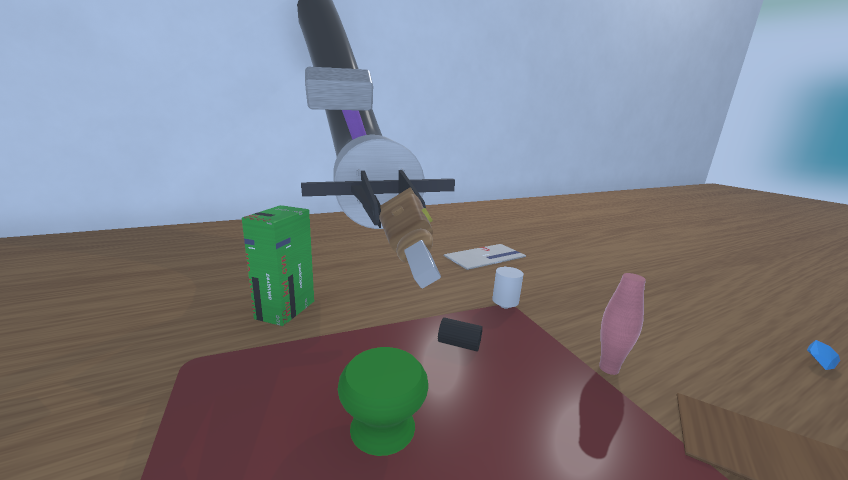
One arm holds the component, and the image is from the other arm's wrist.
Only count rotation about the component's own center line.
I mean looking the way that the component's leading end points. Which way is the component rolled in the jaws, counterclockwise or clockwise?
Clockwise
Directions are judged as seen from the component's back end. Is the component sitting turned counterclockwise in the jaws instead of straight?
No
